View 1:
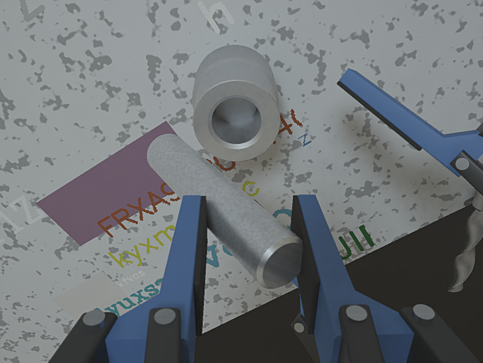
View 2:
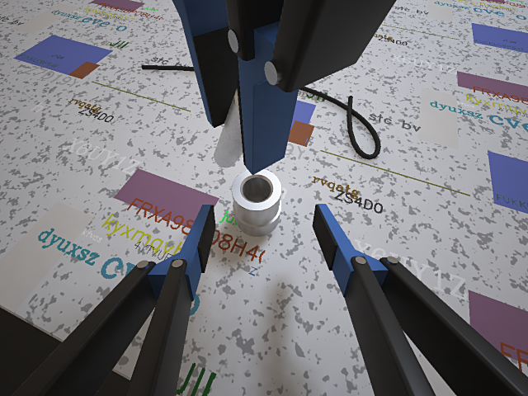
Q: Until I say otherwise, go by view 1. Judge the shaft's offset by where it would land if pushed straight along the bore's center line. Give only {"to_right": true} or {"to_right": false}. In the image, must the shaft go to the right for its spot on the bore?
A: {"to_right": true}

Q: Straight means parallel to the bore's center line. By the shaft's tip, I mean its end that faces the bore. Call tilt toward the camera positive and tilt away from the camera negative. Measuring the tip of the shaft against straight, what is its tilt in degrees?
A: -6°

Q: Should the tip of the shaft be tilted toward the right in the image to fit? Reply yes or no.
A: yes

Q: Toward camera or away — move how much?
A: 12 mm toward the camera.

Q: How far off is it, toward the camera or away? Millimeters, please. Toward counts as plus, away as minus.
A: -12 mm
